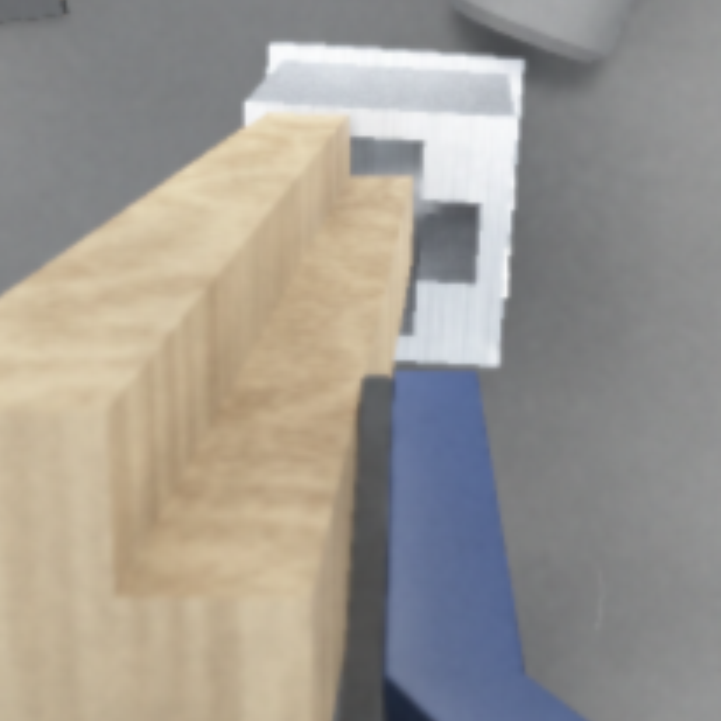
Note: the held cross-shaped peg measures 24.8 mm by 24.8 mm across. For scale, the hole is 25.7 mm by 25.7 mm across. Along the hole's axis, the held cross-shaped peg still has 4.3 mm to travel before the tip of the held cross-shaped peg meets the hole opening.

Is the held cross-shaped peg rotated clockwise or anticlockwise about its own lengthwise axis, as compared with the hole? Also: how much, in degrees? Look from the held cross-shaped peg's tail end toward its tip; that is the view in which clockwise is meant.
anticlockwise, 2.8 deg

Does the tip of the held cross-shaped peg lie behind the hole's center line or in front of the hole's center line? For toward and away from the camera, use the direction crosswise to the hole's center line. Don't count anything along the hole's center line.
in front

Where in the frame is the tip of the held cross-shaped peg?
(308, 216)

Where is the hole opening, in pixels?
(376, 238)

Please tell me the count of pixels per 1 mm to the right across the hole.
8.1

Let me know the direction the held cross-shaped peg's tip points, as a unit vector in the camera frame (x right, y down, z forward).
[-0.01, -0.18, 0.98]

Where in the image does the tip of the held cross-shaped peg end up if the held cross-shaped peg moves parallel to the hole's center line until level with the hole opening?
(313, 205)

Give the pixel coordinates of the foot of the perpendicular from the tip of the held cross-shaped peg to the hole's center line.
(373, 249)
